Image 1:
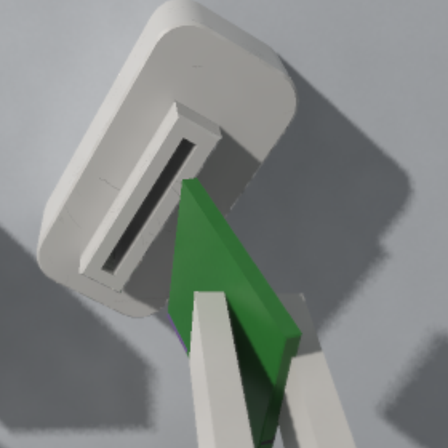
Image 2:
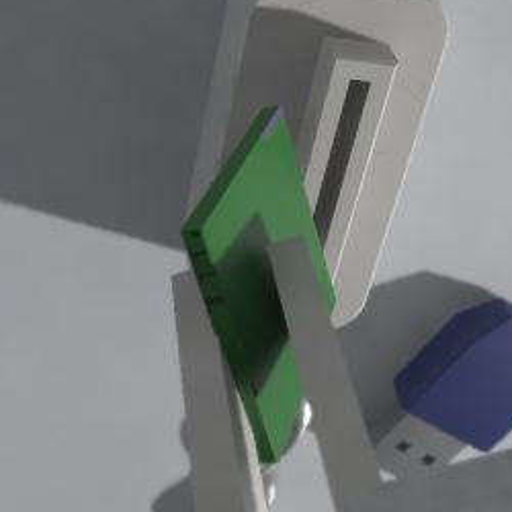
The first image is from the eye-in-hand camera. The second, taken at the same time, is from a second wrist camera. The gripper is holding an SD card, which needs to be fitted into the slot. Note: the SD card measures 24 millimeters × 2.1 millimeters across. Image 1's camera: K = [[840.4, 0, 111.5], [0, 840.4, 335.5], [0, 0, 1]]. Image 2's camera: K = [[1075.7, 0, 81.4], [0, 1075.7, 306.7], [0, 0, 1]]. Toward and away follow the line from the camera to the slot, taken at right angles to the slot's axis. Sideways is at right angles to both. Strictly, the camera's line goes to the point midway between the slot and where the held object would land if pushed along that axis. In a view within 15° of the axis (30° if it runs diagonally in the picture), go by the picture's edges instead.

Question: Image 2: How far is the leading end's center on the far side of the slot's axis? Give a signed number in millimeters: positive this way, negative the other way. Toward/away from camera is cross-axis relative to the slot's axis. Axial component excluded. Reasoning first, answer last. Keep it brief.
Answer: Image 2: leading end at (300, 206), slot at (333, 177)
Image 1: leading end at (180, 250), slot at (147, 210)
Let g be the gap along the axis, d the offset away from image 2's camera, and s the offset to the right in image 2
s ≈ -4.6 mm
In image 2 it looks 1.6 mm out along the axis: 0.48 g + 0.88 d + 0.03 s = 1.6
In image 1 it looks 6.0 mm out along the axis: 0.41 g - 0.91 d - 0.03 s = 6.0
Solving: g = 8.5 mm, d = -2.6 mm
So: -2.6
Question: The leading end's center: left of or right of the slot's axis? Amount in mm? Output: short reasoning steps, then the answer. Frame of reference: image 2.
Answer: Leading end at (300, 206), slot at (333, 177)
Gap along the axis ≈ 8.4 mm
Pushed straight in, it lands at (289, 173)
Its miss has a component of 39.8 px left
Scale that way ≈ 8.72 px/mm
Offset = 39.8 / 8.72 = 4.6 mm
So: Left, 4.6 mm
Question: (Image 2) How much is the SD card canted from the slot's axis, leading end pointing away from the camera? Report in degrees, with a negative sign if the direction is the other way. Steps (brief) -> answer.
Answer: Leading end at (300, 206)
30 mm back along its center line: (236, 341)
If it were straight, that would be at (353, 366)
The difference has a component of 48.9 px closer to the camera
At about 9.13 px/mm, that's 48.9 / 9.13 = 5.4 mm
Its rear end leans asin(5.4 / 30) = 10° that way, so its leading end points farther from the camera
So: 10
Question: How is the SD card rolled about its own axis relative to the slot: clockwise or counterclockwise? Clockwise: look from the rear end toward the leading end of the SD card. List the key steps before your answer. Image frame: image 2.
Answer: Across its leading end, its midline runs from (291, 208) to (309, 205)
Matched to the slot, that would run from (291, 204) to (310, 209)
So it's rolled about 28° counterclockwise
So: Counterclockwise
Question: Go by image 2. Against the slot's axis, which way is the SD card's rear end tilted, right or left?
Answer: Left
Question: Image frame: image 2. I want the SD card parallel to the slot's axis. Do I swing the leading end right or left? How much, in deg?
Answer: Left, 17 degrees
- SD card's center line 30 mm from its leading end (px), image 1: (267, 400)
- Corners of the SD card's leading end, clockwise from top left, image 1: (181, 178), (196, 176), (179, 313), (166, 315)
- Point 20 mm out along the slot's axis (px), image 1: (150, 274)
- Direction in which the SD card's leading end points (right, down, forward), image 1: [-0.28, -0.66, 0.70]
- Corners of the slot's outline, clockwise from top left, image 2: (350, 79), (371, 81), (319, 266), (299, 264)
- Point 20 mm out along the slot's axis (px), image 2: (368, 264)
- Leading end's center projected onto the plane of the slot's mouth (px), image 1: (177, 225)
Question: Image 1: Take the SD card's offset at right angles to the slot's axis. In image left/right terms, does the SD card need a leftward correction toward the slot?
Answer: Yes
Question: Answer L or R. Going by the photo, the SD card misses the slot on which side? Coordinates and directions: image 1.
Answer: R
